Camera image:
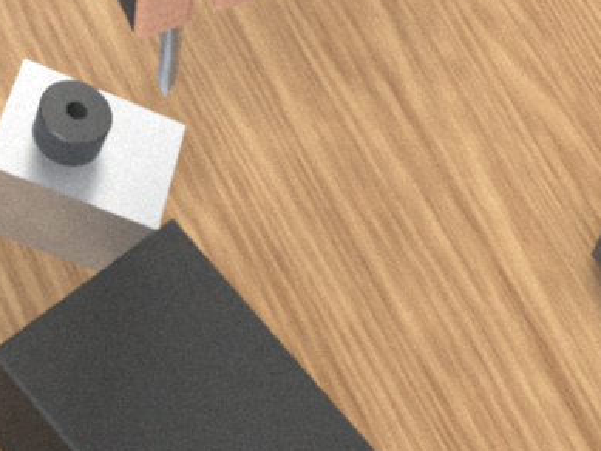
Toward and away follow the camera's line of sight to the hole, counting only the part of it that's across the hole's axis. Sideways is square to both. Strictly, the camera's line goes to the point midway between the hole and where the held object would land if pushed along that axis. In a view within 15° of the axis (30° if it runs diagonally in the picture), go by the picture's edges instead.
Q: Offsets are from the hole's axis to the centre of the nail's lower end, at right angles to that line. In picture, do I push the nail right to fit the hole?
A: No
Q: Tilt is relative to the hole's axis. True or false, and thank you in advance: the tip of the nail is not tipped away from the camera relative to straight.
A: False
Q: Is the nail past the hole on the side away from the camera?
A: Yes
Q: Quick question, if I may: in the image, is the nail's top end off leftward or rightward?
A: It is off 14° leftward.
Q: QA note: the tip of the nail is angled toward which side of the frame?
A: Right
